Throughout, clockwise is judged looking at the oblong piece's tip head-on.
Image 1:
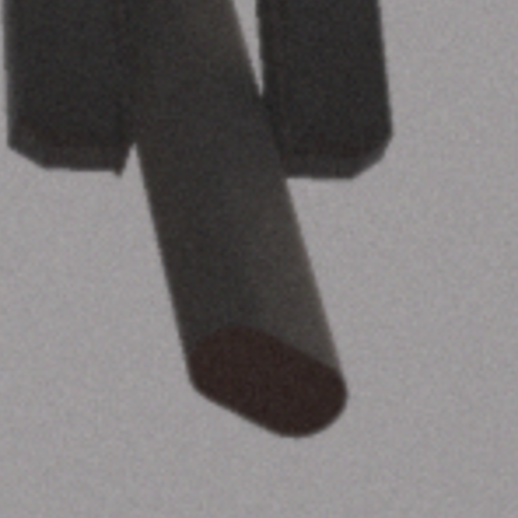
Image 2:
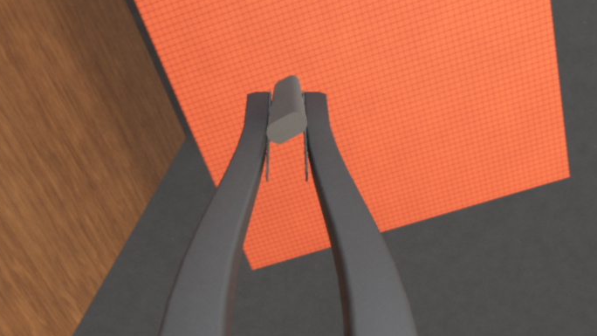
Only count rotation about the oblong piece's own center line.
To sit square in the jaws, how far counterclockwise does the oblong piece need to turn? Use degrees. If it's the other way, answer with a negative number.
29
